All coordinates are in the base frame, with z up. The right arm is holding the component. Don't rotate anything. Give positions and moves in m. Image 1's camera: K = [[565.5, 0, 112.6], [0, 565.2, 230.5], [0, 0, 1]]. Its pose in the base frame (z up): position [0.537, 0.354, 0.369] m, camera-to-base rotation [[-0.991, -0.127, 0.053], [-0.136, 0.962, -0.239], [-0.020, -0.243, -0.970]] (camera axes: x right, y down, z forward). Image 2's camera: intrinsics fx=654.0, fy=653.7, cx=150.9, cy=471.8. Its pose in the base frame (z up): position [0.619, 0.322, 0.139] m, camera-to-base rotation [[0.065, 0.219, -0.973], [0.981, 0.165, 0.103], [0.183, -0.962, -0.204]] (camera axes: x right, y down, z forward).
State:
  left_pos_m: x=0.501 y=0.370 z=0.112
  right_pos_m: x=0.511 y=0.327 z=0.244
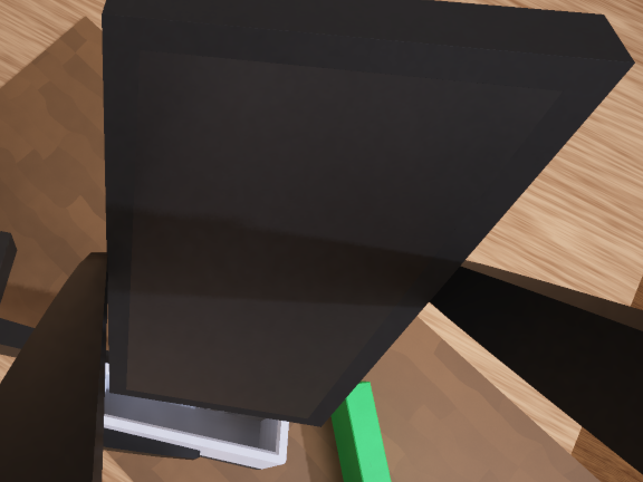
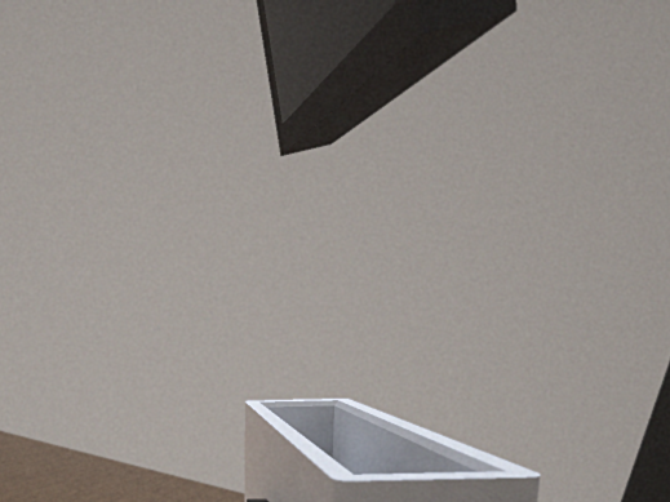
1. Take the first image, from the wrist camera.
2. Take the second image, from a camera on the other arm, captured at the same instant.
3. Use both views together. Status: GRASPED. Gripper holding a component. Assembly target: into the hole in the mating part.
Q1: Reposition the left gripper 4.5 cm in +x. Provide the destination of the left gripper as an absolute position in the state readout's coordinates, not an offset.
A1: x=0.546 y=0.370 z=0.112
